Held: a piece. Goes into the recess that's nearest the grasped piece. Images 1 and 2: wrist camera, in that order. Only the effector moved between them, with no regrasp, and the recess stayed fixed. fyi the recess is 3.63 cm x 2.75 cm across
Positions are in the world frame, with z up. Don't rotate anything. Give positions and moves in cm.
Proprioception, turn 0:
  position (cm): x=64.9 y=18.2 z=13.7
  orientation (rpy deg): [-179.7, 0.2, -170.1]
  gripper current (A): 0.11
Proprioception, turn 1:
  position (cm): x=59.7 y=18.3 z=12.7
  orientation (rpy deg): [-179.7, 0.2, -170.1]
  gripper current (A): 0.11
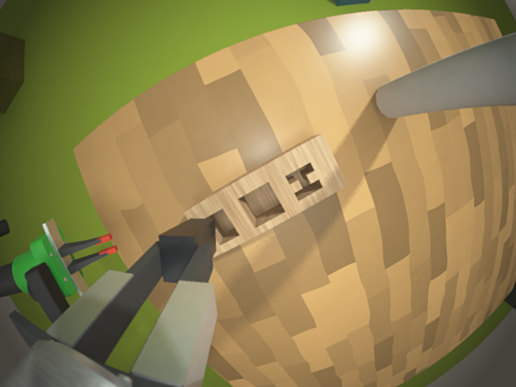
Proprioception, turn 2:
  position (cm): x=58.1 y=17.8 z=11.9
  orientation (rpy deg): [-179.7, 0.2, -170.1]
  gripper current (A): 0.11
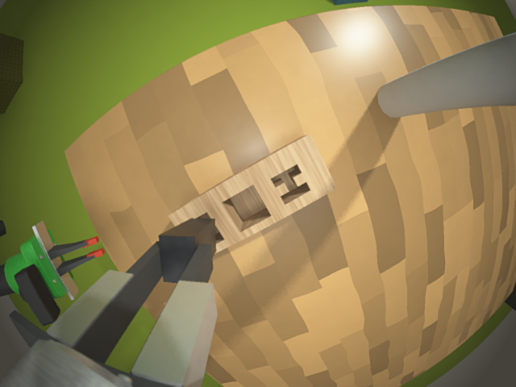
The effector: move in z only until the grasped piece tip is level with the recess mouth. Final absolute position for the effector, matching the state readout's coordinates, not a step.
x=58.1 y=17.8 z=11.3
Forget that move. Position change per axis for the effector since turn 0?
x=-6.8 y=-0.4 z=-1.8
